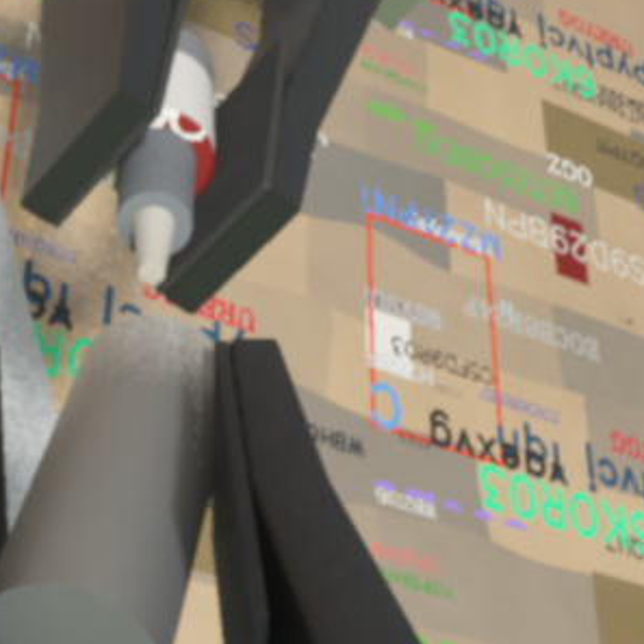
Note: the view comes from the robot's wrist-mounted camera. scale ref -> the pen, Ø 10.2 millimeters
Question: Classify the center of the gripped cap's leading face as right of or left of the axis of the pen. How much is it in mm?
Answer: 1 mm right

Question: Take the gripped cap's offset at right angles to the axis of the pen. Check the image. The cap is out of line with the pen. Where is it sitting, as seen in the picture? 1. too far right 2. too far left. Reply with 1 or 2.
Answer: 1

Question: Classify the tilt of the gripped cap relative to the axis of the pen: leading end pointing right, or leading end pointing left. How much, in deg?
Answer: 9.8° right

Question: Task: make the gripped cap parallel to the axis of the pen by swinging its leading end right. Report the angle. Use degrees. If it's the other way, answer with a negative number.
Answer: -9.8

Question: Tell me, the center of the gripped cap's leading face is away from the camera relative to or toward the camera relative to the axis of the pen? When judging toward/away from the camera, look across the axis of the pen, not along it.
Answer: toward

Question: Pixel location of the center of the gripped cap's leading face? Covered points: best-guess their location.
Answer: [158, 379]

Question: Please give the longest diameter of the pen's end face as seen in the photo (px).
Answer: 27

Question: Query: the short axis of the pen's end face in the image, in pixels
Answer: 23

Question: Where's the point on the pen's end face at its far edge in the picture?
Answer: [151, 284]

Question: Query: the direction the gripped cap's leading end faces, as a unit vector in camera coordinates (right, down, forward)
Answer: [0.22, -0.39, 0.89]

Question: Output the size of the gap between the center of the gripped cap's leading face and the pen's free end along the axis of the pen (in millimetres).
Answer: 22

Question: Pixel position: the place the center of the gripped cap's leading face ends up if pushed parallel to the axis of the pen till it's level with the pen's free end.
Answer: [162, 263]

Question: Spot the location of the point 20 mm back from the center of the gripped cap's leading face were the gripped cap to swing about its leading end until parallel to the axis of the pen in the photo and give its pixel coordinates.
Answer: [153, 513]

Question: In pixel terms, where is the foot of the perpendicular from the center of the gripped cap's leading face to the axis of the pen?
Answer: [146, 389]
